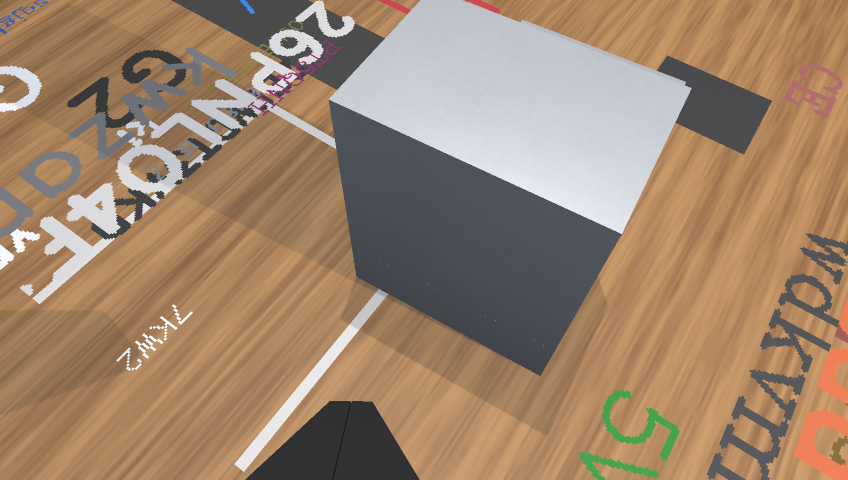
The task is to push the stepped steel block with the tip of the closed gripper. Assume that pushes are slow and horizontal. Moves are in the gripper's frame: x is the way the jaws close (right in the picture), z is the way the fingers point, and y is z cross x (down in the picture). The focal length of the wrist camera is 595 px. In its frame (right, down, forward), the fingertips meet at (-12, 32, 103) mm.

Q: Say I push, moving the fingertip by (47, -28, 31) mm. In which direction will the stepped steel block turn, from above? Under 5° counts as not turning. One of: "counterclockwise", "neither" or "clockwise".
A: counterclockwise
